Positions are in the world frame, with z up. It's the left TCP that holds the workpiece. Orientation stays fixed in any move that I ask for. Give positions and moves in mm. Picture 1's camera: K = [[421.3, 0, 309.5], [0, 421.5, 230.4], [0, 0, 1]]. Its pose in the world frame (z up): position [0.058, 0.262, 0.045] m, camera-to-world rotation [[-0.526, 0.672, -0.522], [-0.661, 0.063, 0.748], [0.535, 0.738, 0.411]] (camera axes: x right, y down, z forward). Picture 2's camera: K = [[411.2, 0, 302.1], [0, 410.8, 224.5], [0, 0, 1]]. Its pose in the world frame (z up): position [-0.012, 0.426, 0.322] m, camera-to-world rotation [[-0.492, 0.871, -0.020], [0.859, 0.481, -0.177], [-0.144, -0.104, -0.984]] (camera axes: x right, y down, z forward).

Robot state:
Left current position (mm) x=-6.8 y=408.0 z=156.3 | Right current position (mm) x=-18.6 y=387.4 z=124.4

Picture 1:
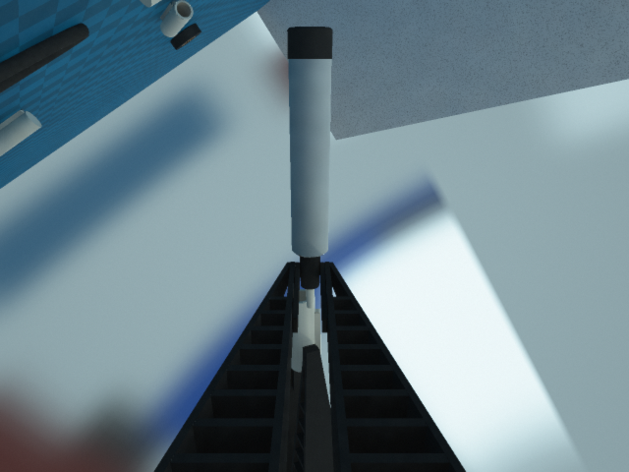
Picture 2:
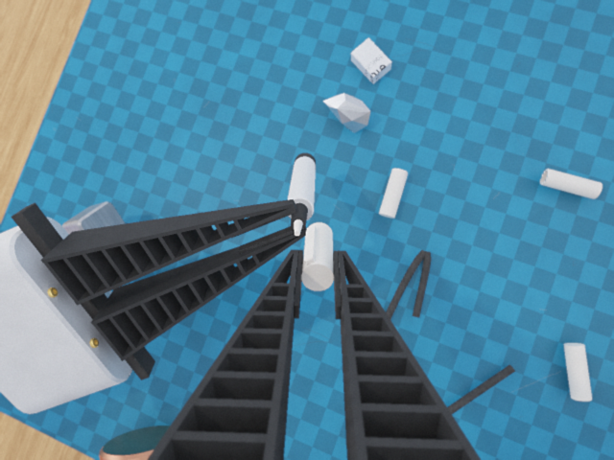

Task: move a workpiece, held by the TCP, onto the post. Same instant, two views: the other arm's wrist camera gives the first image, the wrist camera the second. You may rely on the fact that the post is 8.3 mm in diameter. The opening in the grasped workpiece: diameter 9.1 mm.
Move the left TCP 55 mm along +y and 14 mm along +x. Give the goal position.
x=7.2 y=463.0 z=156.3
